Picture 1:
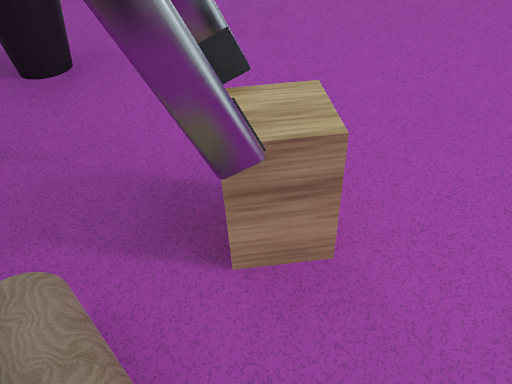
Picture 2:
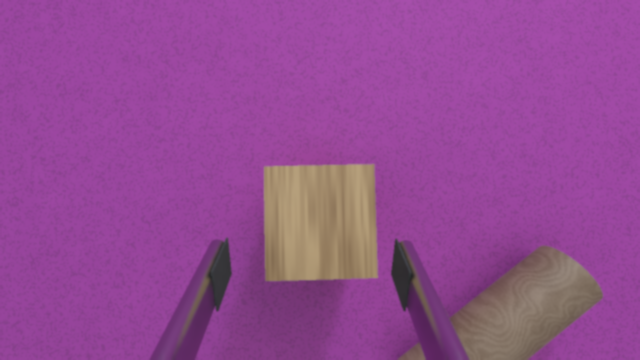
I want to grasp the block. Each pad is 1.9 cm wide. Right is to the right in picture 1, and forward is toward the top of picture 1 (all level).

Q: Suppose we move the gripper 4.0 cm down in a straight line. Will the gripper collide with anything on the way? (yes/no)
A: no
